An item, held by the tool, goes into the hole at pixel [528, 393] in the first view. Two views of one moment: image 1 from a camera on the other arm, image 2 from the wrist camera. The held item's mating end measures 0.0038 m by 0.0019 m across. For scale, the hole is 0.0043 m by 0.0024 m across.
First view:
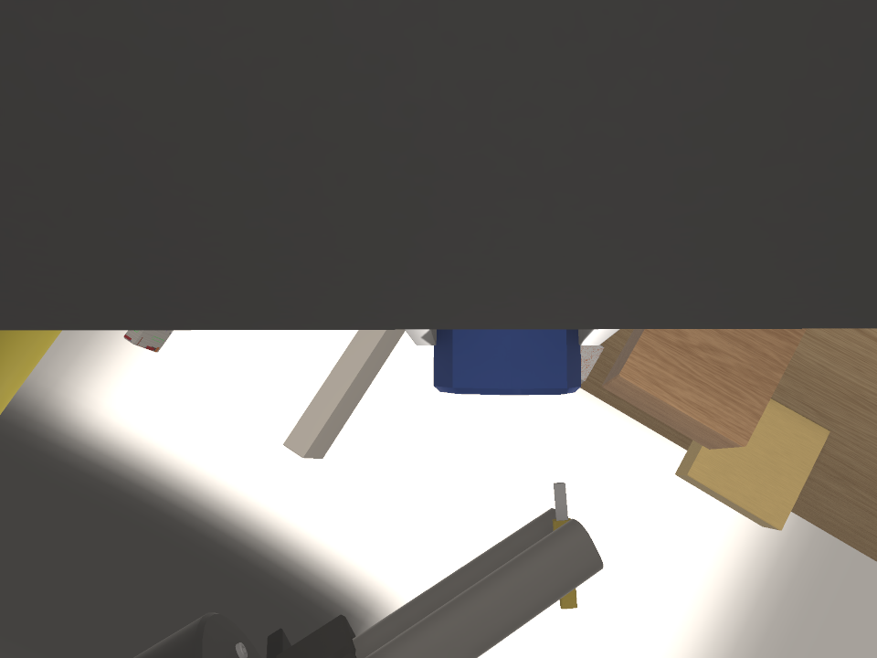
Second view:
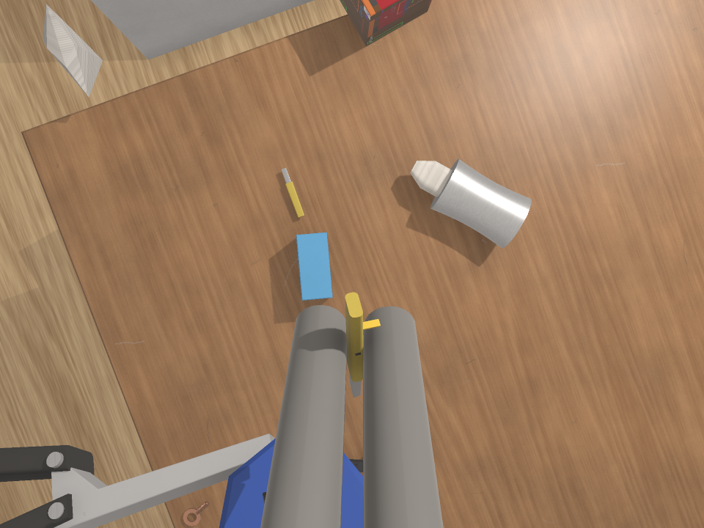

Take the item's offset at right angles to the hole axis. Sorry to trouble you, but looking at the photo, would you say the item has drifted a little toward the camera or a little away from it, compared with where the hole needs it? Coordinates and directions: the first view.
away
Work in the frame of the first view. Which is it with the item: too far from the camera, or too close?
Too far from the camera, 28.5 mm.
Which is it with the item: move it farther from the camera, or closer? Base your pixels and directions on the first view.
Move it closer to the camera, 28.5 mm.
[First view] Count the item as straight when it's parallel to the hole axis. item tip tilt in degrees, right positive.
-3.9
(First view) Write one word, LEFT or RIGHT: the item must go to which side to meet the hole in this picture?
LEFT
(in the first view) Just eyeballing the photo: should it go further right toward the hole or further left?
It should go further left.
